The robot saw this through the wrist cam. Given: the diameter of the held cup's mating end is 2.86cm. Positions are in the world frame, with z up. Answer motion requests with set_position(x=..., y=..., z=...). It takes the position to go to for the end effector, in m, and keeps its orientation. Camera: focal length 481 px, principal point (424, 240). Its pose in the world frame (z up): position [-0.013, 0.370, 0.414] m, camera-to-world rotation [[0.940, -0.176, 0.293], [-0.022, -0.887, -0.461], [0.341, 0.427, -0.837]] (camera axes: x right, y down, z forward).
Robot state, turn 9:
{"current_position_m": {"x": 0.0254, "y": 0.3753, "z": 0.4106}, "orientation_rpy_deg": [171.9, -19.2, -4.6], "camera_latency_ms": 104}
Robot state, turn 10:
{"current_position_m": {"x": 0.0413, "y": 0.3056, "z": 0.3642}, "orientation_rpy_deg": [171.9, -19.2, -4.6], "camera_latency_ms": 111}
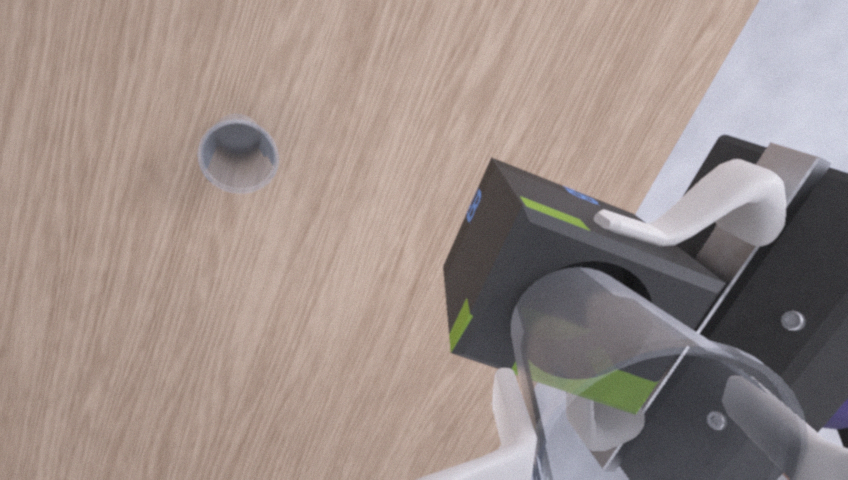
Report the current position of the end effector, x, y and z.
{"x": 0.0413, "y": 0.3056, "z": 0.3642}
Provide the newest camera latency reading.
111 ms
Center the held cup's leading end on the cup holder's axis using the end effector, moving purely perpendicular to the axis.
set_position(x=0.0445, y=0.3052, z=0.3654)
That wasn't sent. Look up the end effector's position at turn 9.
{"x": 0.0254, "y": 0.3753, "z": 0.4106}
